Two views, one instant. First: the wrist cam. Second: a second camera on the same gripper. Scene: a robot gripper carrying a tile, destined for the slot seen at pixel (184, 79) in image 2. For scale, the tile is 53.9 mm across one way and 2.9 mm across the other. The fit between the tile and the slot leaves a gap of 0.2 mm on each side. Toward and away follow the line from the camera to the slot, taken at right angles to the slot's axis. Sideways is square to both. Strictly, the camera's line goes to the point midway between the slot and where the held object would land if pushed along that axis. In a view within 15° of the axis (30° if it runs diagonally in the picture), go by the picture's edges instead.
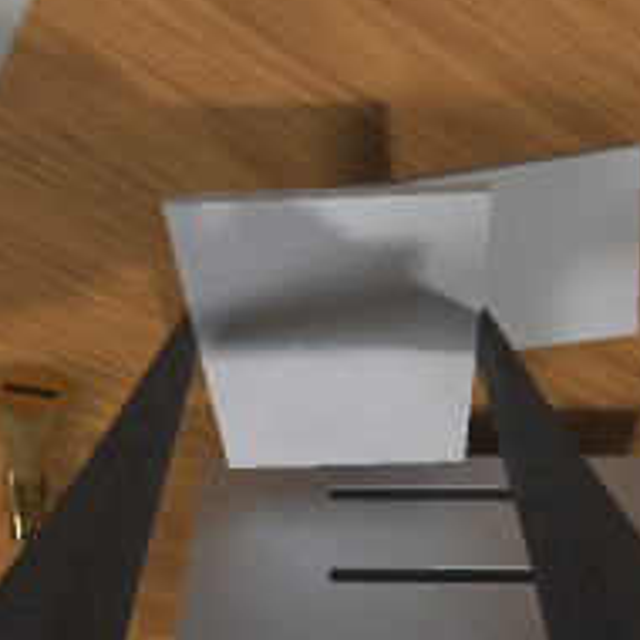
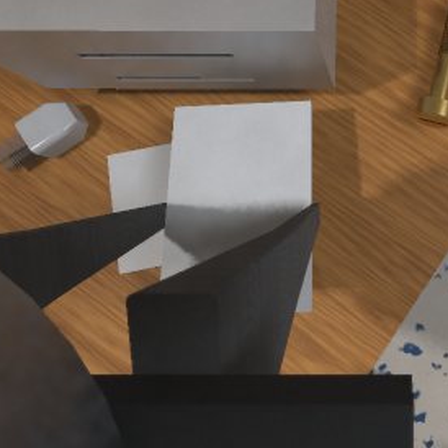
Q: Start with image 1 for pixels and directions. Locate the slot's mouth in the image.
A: (445, 493)

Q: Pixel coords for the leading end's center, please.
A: (346, 459)

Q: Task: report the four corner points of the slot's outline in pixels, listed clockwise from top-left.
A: (330, 487), (559, 488), (562, 500), (330, 499)

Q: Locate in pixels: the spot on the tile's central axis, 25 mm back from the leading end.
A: (341, 395)

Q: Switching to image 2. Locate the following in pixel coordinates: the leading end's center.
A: (244, 105)

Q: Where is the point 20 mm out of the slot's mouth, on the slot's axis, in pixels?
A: (181, 127)

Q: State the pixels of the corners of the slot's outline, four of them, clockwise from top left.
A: (114, 77), (251, 77), (254, 80), (119, 80)

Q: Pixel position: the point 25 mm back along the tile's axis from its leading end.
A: (241, 164)

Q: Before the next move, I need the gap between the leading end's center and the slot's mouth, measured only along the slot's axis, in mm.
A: 10.1

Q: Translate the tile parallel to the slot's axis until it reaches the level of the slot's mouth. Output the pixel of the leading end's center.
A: (245, 80)

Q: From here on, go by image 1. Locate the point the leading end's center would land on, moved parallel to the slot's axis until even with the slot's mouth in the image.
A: (345, 486)

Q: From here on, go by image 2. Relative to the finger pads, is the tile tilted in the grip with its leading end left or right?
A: Left

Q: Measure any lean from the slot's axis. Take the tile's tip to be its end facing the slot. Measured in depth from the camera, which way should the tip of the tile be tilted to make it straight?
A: Toward the camera

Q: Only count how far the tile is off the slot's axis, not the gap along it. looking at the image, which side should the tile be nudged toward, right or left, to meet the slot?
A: left

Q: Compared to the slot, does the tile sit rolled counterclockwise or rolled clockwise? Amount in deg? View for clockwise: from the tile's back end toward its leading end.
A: 0 deg

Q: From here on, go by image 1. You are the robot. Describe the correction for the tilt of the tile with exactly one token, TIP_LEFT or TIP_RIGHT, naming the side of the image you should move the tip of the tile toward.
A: TIP_LEFT

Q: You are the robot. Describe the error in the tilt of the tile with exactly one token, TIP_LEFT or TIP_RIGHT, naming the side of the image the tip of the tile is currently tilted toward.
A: TIP_RIGHT
